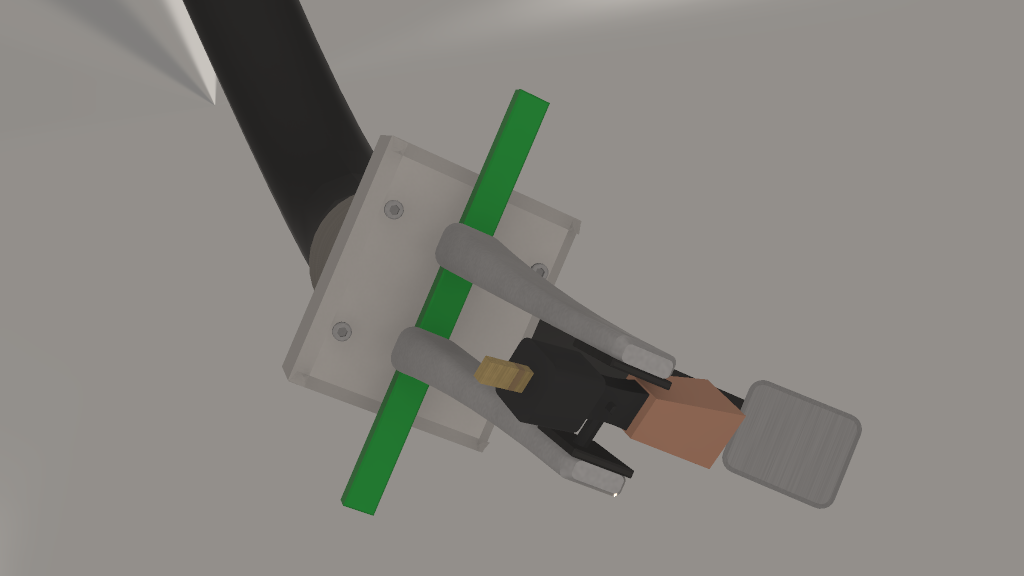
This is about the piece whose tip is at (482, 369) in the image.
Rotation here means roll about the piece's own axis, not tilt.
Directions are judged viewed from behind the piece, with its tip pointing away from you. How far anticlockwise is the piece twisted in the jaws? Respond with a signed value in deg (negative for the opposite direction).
+16
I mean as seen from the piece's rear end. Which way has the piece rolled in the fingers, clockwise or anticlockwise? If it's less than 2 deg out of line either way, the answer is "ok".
anticlockwise
